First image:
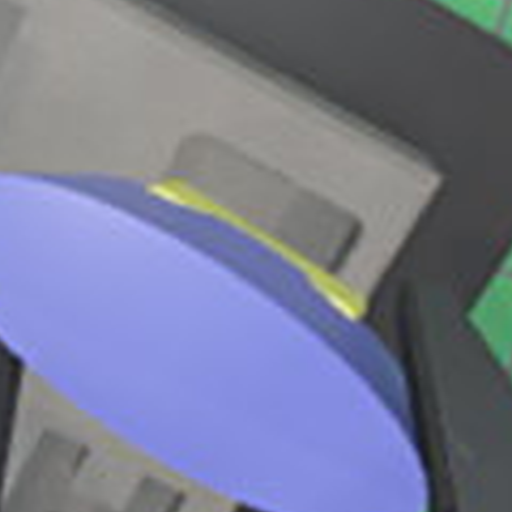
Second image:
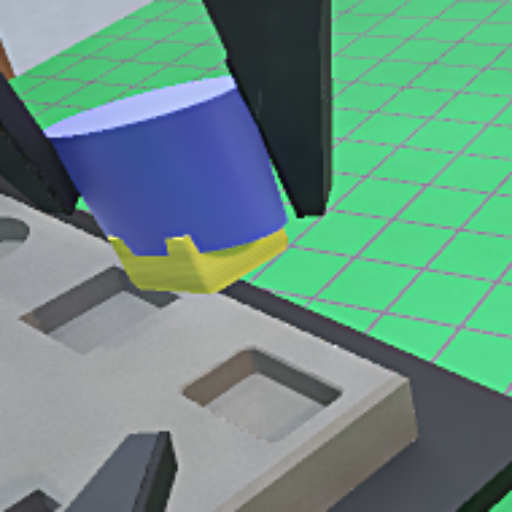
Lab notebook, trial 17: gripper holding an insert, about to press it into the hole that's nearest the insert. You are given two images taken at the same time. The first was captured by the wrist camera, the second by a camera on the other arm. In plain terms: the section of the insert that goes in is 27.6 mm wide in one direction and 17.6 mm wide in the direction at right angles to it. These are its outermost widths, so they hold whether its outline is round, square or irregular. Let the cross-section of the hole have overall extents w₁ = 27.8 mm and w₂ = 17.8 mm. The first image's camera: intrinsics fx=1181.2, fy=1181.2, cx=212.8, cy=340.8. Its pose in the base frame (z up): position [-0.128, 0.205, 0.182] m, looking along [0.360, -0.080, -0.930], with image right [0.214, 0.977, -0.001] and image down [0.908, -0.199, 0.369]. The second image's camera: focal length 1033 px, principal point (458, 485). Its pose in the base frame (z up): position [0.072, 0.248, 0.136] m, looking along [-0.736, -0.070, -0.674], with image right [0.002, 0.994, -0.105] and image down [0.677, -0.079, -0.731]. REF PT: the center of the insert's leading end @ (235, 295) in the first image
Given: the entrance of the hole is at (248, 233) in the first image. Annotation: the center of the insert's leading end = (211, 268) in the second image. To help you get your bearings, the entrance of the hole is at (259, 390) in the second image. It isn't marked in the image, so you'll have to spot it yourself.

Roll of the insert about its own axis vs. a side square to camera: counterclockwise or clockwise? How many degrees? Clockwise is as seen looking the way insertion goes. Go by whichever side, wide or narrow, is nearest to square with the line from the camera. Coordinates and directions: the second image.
27° counterclockwise

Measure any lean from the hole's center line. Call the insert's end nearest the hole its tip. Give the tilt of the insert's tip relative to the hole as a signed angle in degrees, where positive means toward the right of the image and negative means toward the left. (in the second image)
+9°

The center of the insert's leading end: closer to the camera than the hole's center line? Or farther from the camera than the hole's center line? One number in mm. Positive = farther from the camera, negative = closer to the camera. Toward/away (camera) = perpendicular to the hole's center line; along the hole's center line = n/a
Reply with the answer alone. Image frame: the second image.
1.2

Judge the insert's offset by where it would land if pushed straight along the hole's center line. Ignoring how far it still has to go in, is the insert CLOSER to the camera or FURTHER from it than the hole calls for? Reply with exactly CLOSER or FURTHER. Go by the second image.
FURTHER

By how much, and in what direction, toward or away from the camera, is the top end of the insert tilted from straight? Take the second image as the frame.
14° away from the camera

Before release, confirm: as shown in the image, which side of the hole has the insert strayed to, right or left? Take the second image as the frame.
Left

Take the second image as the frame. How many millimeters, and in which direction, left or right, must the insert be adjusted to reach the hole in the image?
2.0 mm, right

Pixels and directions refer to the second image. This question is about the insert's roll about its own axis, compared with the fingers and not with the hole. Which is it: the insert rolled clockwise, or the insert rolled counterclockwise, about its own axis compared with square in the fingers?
clockwise

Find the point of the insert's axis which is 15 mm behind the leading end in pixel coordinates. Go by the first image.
(202, 323)

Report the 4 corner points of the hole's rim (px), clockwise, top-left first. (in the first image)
(191, 130), (366, 225), (302, 330), (131, 241)

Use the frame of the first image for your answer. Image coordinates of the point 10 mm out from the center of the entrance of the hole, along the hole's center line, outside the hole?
(250, 255)

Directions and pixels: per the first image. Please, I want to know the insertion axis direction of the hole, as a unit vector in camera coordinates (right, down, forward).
[0.00, -0.37, 0.93]

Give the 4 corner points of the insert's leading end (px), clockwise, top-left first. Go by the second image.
(135, 288), (209, 245), (291, 246), (212, 294)

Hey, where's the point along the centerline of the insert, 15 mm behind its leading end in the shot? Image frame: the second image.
(170, 184)

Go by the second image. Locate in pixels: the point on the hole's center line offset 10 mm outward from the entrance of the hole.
(246, 346)

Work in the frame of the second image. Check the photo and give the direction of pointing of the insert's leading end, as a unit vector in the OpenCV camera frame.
[0.32, 0.80, 0.50]

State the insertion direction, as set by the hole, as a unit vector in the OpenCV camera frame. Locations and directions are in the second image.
[0.11, 0.73, 0.67]

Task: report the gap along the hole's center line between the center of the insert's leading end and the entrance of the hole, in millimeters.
26.1

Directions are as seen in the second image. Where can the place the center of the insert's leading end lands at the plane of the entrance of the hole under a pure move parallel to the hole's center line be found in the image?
(248, 389)

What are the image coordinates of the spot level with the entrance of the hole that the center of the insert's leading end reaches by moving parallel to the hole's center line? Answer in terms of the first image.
(232, 233)

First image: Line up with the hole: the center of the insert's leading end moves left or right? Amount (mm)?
2.3 mm right

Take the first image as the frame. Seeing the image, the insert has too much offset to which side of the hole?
The left

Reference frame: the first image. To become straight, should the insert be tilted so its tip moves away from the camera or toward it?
It should be tilted so its tip moves toward the camera.
